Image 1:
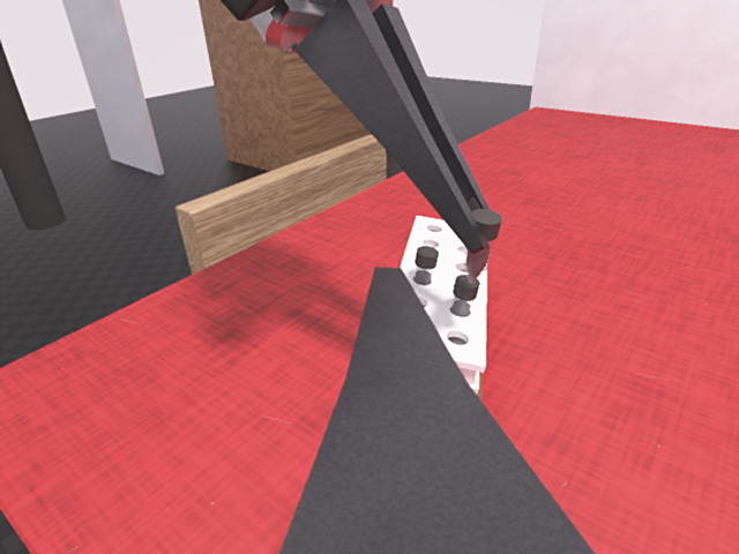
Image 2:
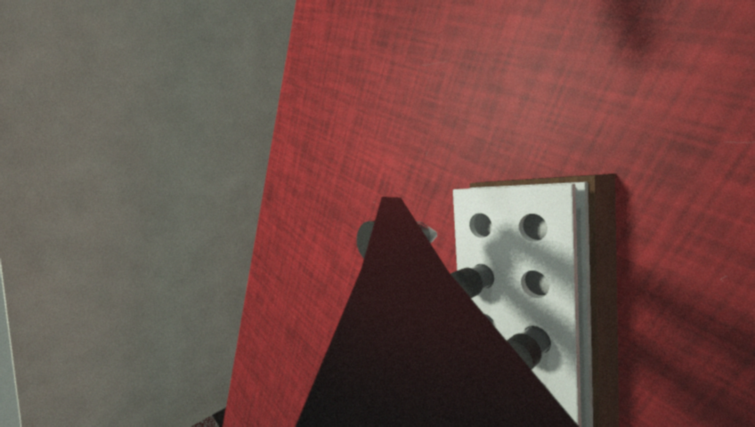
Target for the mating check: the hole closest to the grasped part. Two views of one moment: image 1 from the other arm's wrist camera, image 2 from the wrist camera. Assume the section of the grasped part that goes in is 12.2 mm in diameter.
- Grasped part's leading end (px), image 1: (471, 281)
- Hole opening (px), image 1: (457, 337)
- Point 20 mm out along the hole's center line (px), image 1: (465, 309)
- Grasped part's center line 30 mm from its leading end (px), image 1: (483, 232)
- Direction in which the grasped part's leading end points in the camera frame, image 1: [-0.05, 0.80, 0.60]
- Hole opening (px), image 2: (480, 225)
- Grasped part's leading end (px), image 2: (434, 234)
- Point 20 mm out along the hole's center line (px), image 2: (458, 230)
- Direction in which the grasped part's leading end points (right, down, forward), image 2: [0.71, -0.02, 0.70]
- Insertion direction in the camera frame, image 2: [0.73, -0.11, 0.68]
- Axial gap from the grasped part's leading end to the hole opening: 38.7 mm
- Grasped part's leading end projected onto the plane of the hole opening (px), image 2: (480, 223)
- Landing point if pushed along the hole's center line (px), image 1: (457, 338)
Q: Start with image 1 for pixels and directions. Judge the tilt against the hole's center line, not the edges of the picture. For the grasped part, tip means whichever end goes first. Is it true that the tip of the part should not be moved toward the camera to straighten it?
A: No
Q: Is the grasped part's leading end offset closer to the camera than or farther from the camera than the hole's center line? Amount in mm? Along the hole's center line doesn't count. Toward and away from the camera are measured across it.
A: Closer, 1.1 mm
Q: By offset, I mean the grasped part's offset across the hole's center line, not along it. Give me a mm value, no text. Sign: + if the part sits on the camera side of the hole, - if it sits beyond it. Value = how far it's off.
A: 1.1
